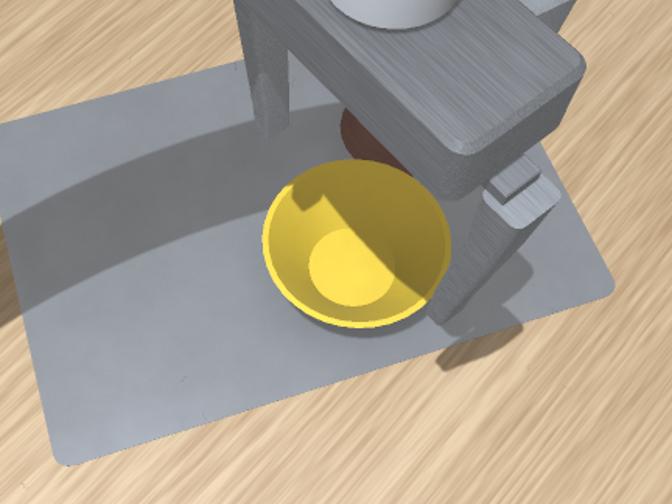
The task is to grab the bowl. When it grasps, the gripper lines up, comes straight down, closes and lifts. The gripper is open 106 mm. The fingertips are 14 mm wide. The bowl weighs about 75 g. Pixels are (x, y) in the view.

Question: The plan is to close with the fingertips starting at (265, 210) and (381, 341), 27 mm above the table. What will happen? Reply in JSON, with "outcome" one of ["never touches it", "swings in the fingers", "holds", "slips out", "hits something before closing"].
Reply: {"outcome": "holds"}
